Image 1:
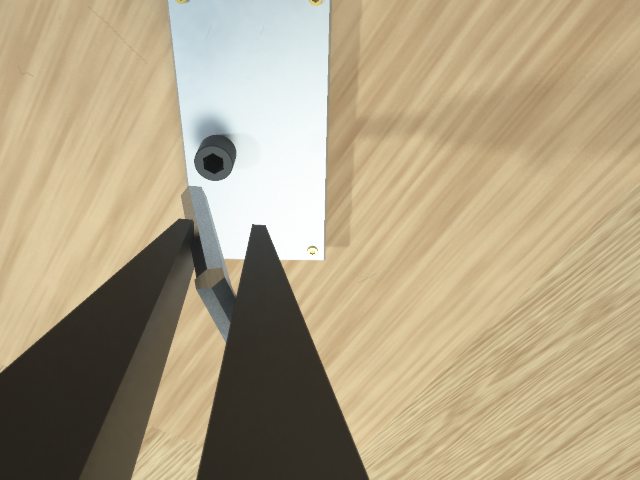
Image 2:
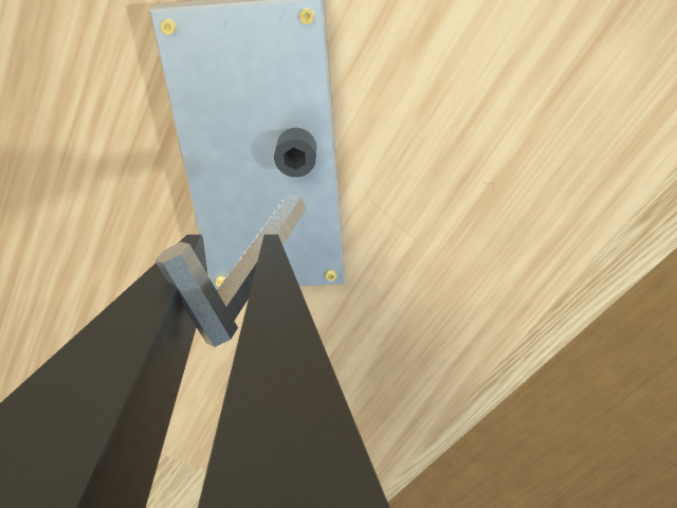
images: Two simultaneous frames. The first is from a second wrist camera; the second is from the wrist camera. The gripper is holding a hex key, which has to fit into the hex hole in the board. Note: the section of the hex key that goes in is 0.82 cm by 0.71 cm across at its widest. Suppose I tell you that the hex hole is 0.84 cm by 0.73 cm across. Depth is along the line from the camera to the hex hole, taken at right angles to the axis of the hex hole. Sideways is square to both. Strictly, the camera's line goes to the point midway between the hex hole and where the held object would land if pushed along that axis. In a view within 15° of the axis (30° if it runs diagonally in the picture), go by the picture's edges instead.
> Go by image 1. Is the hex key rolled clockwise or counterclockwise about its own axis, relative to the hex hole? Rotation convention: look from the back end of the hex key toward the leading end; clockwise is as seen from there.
counterclockwise
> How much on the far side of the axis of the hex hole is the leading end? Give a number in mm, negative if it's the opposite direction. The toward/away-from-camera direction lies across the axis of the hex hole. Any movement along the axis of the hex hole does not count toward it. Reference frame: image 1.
-1
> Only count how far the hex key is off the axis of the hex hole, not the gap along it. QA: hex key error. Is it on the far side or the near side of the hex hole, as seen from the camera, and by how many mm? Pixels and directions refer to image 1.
Near side, 1 mm
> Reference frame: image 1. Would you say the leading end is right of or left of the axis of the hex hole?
left
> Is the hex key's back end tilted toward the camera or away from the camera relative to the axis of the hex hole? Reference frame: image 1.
toward
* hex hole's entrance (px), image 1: (213, 163)
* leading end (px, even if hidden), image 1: (193, 195)
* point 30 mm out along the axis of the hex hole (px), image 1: (198, 201)
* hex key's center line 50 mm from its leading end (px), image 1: (213, 279)
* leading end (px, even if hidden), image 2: (294, 204)
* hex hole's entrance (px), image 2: (294, 158)
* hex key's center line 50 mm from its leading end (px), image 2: (223, 307)
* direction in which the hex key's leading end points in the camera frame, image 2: [0.28, -0.54, 0.80]
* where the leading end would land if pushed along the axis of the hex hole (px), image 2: (299, 164)
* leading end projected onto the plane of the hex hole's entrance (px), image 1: (209, 158)
